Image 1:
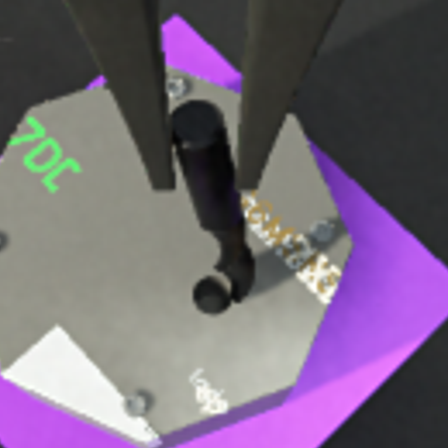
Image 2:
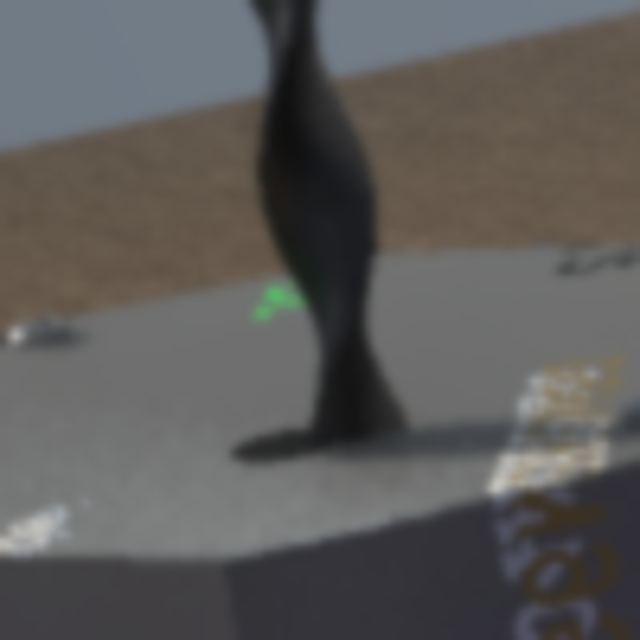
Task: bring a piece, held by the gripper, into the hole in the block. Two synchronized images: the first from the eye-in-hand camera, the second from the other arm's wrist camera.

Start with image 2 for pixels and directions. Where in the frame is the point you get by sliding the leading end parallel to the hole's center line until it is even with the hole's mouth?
[362, 445]
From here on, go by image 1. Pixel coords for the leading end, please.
[240, 285]
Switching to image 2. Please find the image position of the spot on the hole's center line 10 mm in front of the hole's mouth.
[267, 320]
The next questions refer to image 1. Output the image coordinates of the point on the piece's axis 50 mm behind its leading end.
[214, 190]
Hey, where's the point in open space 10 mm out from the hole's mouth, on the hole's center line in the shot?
[213, 284]
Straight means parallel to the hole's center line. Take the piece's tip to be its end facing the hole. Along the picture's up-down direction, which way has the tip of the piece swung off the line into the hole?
Downward
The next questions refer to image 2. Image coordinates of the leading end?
[361, 438]
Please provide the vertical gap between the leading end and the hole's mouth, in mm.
0.6 mm
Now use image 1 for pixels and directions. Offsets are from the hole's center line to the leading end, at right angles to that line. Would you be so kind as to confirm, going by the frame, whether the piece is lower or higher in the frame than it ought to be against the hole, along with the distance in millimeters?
Higher, 2.2 mm
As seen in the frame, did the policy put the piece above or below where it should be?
Above
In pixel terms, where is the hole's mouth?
[212, 295]
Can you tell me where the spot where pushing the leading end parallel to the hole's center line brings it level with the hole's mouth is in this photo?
[239, 285]
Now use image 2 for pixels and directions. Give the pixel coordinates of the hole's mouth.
[289, 444]
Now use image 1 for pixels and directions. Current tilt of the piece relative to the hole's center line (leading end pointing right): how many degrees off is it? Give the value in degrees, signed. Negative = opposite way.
7
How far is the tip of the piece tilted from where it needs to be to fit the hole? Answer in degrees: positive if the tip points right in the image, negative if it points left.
+7°
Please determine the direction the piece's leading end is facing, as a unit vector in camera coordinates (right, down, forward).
[0.13, 0.39, 0.91]
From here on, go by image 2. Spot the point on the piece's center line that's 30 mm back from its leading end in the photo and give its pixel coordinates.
[294, 50]
